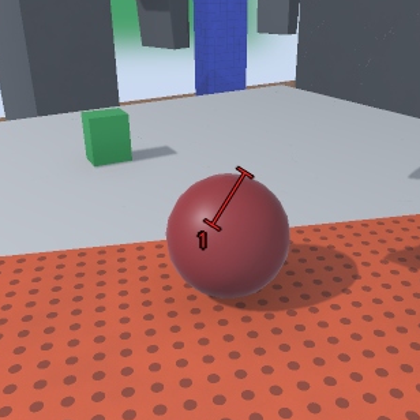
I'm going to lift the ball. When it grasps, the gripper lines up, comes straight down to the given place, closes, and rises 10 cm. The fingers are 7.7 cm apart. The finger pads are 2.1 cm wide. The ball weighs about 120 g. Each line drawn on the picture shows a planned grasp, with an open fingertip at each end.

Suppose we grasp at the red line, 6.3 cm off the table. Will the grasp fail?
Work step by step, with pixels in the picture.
Open fingertips: [212, 224] and [244, 172]
Way in: clear.
The fingers overlap it by 1.1 cm from their tips.
They meet a corner or a slope.
That's too steep for friction to hold.
Answer: Yes.
